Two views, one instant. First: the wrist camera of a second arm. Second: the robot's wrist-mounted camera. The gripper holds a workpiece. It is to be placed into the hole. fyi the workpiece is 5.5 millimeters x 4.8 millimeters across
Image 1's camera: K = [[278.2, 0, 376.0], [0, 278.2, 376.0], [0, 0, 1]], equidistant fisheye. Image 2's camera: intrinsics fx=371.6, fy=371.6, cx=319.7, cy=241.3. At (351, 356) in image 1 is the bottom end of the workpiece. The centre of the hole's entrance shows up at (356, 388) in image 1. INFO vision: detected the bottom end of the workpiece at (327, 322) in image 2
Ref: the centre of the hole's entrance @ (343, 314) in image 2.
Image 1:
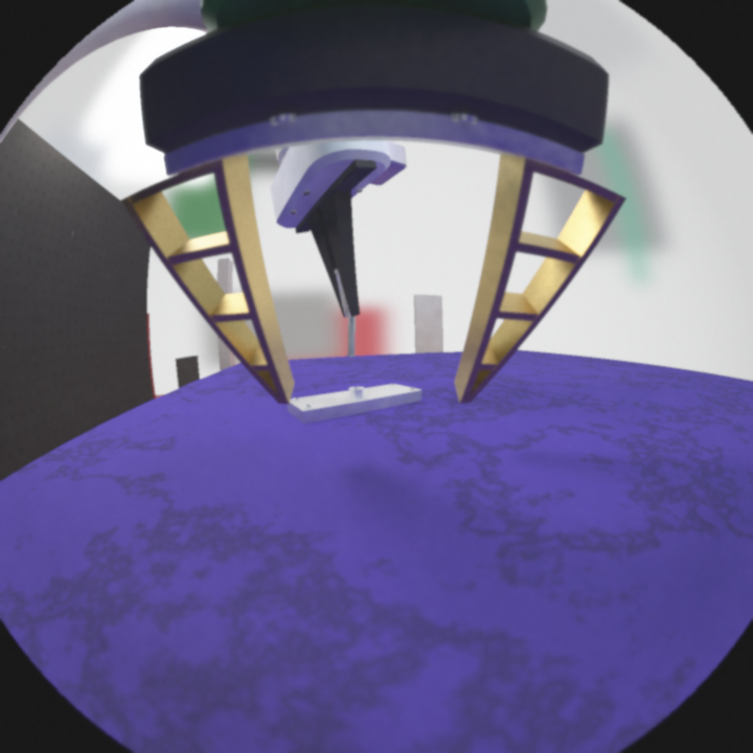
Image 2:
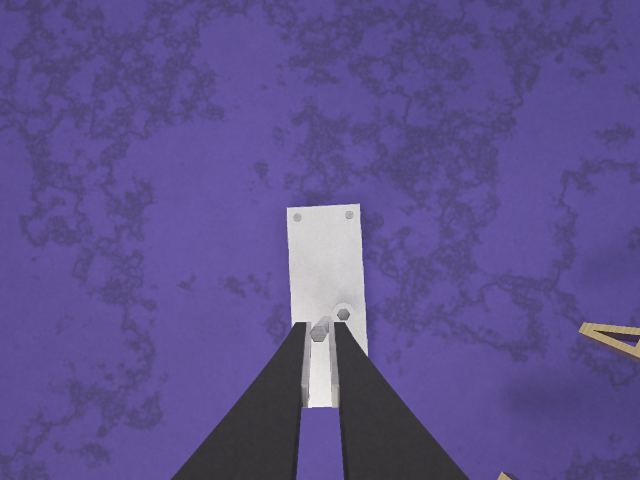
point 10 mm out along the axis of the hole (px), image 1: (356, 374)
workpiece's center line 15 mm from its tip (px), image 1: (351, 336)
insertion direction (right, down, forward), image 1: [0.03, 0.99, 0.15]
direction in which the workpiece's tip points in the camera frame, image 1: [-0.01, 1.00, 0.05]
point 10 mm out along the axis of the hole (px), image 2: (344, 318)
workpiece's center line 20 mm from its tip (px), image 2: (323, 326)
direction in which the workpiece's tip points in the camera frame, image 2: [0.08, 0.12, 0.99]
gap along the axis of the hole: 0.022 m
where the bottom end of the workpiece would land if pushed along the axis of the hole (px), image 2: (327, 313)
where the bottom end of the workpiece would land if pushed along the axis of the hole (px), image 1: (352, 386)
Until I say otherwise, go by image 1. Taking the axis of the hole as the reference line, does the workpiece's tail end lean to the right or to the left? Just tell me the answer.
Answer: right
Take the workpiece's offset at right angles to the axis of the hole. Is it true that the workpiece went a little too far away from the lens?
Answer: Yes
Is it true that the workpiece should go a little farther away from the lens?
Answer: No
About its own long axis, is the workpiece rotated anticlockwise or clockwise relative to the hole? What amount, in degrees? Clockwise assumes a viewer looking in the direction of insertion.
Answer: 3 degrees clockwise
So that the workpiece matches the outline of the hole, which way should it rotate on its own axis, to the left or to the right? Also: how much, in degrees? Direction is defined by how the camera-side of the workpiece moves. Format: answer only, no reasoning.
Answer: 3 degrees right
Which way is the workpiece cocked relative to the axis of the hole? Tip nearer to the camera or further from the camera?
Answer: nearer
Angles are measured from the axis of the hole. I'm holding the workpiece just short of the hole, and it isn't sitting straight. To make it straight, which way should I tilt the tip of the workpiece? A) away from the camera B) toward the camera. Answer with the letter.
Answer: A
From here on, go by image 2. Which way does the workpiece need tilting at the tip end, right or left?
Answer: Left
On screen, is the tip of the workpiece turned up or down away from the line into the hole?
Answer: down
